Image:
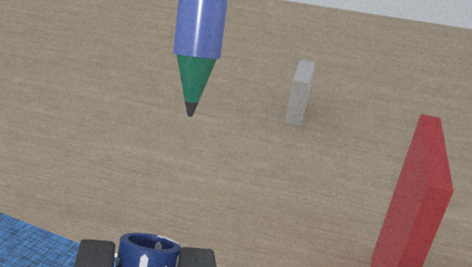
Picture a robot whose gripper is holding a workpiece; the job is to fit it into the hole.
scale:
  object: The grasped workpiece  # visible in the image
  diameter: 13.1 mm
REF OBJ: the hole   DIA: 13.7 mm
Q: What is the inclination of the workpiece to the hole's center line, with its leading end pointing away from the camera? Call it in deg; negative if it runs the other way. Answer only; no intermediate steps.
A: 4.7

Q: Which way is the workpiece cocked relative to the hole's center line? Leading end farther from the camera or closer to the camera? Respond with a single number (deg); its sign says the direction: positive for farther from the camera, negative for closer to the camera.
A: 4.7

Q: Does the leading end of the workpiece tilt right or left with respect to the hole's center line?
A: Right

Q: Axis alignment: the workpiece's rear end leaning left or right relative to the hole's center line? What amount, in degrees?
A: Left, 3.7°

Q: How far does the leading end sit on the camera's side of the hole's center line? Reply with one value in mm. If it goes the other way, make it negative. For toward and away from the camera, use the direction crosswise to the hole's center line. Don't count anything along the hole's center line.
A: 0
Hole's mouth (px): (151, 241)
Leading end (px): (189, 116)
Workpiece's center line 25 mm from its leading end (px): (200, 23)
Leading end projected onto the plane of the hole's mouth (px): (166, 244)
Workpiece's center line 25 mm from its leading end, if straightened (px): (206, 25)
